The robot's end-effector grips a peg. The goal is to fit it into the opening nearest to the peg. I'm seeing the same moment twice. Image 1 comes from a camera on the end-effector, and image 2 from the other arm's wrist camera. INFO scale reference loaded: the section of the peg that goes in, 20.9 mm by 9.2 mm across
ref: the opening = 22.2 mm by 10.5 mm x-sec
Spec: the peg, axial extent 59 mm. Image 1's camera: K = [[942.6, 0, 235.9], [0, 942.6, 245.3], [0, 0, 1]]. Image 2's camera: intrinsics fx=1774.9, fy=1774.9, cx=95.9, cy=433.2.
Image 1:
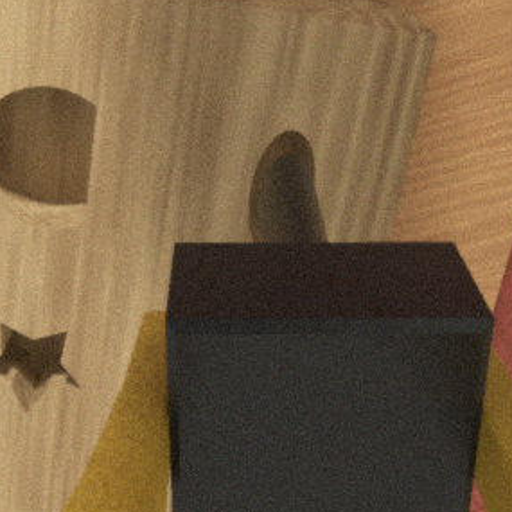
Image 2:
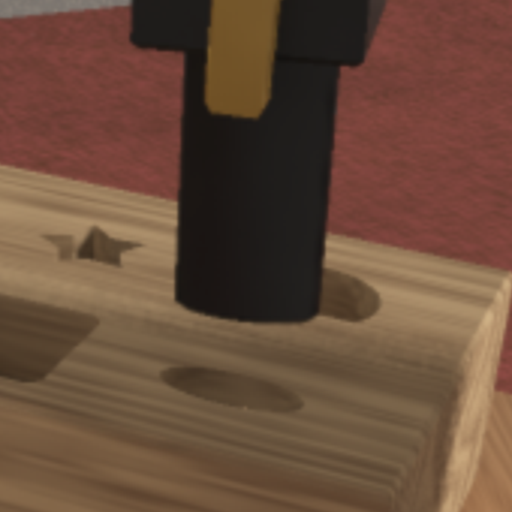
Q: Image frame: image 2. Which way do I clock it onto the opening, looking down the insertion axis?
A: Clockwise
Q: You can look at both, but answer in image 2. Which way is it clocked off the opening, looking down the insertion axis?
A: Counterclockwise
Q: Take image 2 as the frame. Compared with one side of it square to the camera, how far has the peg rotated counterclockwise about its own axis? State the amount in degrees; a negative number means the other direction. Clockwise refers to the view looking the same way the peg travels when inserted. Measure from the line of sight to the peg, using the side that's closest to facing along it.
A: -8
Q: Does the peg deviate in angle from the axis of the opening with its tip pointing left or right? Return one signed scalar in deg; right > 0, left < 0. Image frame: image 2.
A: 3
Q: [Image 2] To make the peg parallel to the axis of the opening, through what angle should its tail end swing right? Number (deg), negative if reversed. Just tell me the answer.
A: 3
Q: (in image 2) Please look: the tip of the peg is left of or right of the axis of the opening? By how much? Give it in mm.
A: 1 mm right
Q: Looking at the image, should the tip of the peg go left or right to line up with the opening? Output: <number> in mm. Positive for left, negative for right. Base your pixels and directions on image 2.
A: 1
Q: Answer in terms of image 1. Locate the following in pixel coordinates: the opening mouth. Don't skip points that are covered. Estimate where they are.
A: (281, 195)
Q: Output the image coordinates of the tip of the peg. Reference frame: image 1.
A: (287, 216)
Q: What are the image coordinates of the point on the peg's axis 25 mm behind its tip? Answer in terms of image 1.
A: (298, 292)
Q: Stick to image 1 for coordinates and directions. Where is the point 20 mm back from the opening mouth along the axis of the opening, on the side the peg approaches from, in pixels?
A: (288, 239)
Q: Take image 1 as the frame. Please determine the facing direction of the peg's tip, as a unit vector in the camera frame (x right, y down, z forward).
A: [-0.01, -0.42, 0.91]
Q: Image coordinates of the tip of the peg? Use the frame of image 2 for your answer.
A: (245, 311)
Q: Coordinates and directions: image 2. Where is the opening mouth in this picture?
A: (231, 388)
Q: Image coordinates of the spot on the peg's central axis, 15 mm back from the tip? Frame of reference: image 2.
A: (252, 213)
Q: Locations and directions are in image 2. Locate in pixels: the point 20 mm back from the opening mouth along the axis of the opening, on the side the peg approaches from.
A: (245, 262)
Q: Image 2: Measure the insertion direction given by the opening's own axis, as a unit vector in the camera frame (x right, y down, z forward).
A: [-0.06, 0.87, 0.48]
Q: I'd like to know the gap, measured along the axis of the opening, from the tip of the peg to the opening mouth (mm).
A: 13
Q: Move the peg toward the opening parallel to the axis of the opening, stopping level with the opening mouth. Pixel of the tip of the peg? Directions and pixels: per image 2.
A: (236, 390)
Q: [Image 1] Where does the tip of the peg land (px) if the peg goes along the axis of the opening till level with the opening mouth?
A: (283, 190)
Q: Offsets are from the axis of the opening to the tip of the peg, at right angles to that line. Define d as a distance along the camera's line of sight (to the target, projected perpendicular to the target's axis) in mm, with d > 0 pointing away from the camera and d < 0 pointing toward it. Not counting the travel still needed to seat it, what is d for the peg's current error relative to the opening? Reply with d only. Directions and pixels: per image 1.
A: -1
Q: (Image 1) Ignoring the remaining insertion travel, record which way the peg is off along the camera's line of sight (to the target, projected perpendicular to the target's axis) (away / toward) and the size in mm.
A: Toward, 1 mm
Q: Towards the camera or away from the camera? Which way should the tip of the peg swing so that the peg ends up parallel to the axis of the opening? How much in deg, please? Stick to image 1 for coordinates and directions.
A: 3° away
